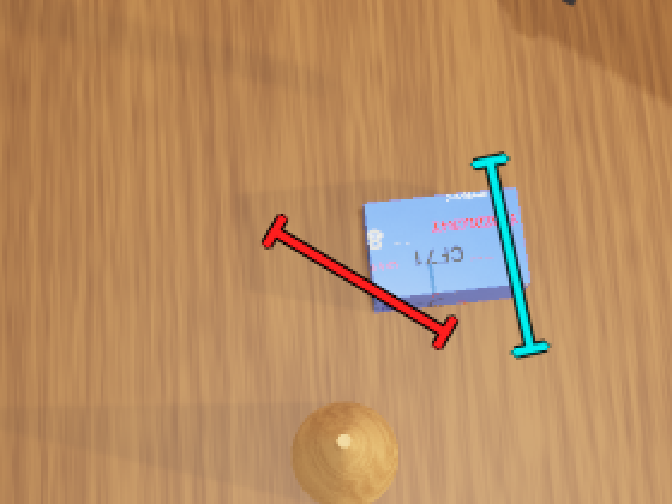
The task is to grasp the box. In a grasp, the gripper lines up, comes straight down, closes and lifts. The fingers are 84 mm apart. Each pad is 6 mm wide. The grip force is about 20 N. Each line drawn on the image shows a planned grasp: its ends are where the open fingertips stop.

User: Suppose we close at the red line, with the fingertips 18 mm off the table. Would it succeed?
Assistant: No.
